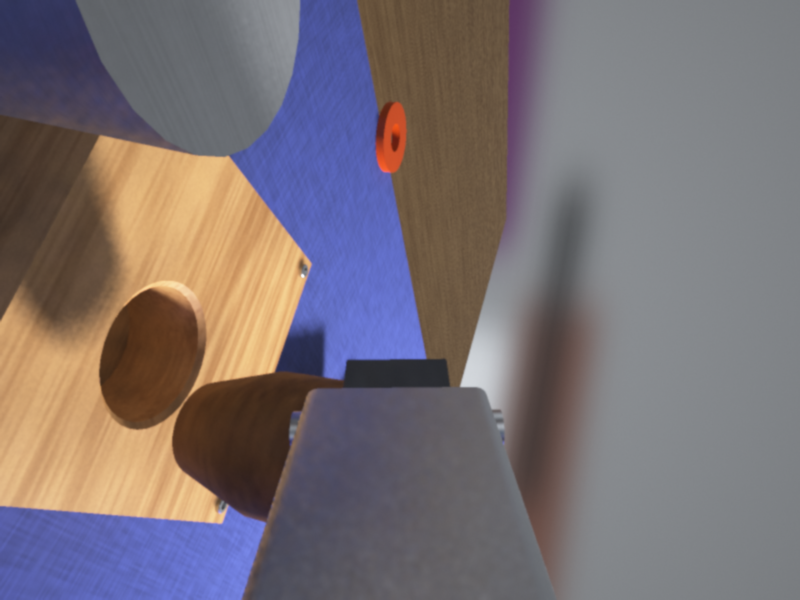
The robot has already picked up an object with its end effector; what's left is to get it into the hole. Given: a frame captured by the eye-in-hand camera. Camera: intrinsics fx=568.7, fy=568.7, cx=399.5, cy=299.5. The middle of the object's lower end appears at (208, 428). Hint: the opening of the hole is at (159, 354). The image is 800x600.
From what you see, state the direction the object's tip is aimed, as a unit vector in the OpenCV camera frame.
[-0.90, -0.07, 0.43]
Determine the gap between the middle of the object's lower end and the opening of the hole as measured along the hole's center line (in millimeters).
19
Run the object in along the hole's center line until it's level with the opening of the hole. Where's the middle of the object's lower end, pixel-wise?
(139, 410)
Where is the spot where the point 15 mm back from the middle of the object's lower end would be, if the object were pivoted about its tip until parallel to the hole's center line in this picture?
(266, 443)
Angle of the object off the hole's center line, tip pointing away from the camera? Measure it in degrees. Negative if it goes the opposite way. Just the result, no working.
10
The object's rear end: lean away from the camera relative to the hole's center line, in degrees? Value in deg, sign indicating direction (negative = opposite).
-10
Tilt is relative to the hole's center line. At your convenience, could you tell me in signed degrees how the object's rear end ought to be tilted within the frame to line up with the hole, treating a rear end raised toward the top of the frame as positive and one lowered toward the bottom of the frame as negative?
-2°
